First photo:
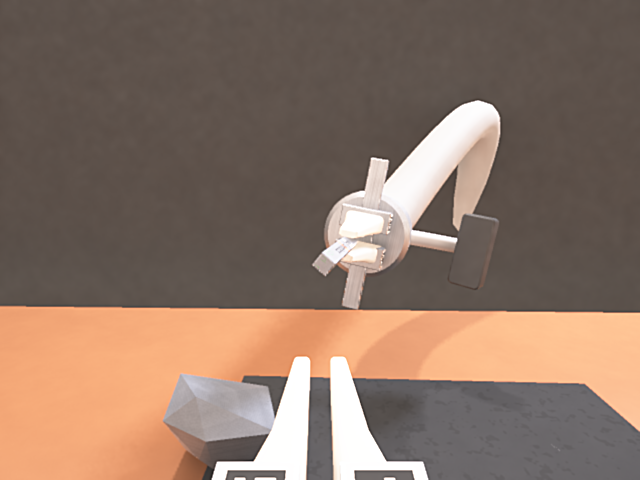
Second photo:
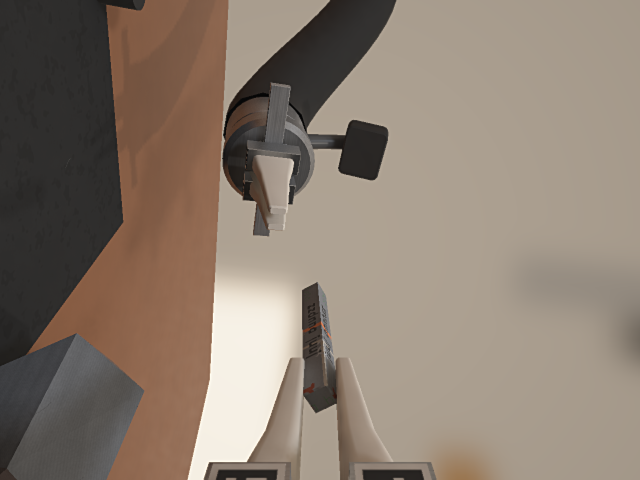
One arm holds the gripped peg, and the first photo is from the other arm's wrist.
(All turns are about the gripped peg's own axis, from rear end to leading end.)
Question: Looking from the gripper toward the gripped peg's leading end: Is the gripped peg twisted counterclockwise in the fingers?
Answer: yes
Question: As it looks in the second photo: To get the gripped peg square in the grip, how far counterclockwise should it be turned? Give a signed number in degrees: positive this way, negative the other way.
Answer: -28.8
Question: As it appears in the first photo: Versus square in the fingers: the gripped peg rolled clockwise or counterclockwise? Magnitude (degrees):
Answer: clockwise, 28.8°
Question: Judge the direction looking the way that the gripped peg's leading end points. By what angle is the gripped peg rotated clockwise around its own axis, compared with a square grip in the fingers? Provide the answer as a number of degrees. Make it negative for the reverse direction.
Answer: -28.8
